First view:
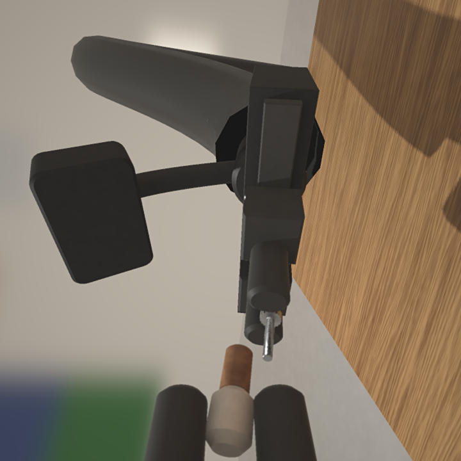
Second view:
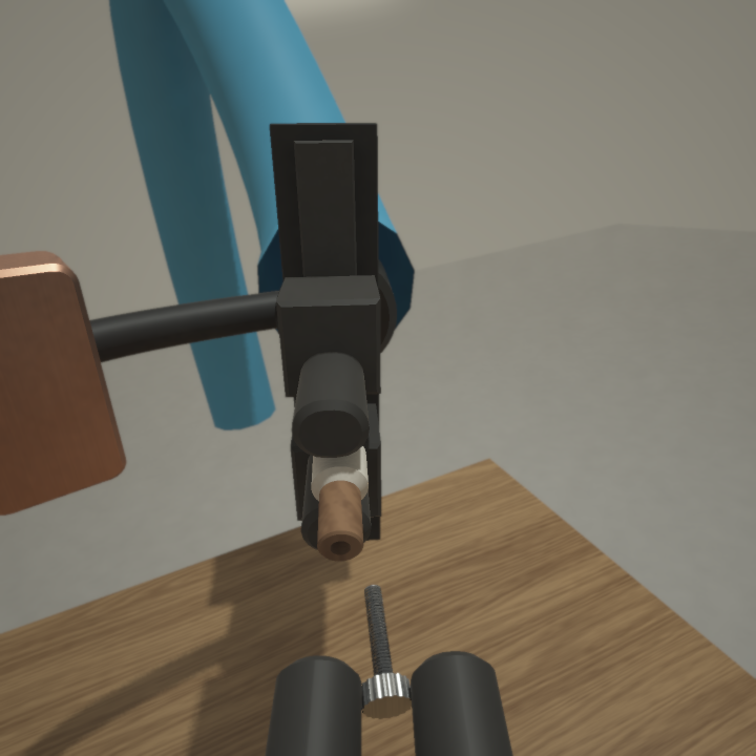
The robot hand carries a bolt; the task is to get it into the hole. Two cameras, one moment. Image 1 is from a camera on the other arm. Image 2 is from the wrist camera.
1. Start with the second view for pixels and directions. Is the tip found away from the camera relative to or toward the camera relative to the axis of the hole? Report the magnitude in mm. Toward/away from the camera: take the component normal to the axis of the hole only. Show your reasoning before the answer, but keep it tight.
The second view: tip at [372, 589], hole at [340, 548]
The first view: tip at [267, 358], hole at [239, 351]
Let g be the gap along the axis, d the offset away from the second view's camera, and s the offset to the right in the second view
s ≈ 5.0 mm
In the second view it looks 6.7 mm out along the axis: 0.79 g + 0.62 d - 0.02 s = 6.7
In the first view it looks 8.2 mm across the axis (right is positive): 1.0 d + 0.06 s = 8.2
Solving: g = 2.4 mm, d = 7.9 mm
Final answer: 7.9 mm away

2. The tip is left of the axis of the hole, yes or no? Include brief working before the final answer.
Tip at [372, 589], hole at [340, 548]
Gap along the axis ≈ 2.5 mm
Pushed straight in, it lands at [371, 576]
Its miss has a component of 30.0 px right
Scale that way ≈ 5.98 px/mm
Offset = 30.0 / 5.98 = 5.0 mm
Final answer: no

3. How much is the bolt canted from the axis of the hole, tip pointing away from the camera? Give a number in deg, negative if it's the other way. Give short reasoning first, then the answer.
If it were straight, the bolt would be seen about 56° from end-on
It's seen about 58° from end-on
Its back end leans 58 - 56 = 2° away from the camera, so its tip points toward the camera
Final answer: -2

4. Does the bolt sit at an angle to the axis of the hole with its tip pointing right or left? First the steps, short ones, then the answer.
Tip at [372, 589]
10 mm back along its center line: [380, 649]
If it were straight, that would be at [376, 648]
The difference has a component of 3.7 px right
At about 6.59 px/mm, that's 3.7 / 6.59 = 0.6 mm
Its back end leans asin(0.6 / 10) = 3° that way, so its tip points left
Final answer: left
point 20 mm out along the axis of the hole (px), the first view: [246, 299]
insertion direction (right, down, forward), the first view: [-0.14, 0.55, -0.82]
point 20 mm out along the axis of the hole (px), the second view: [341, 675]
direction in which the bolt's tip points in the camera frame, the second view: [-0.13, -0.57, 0.81]
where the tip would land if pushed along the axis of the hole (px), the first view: [267, 366]
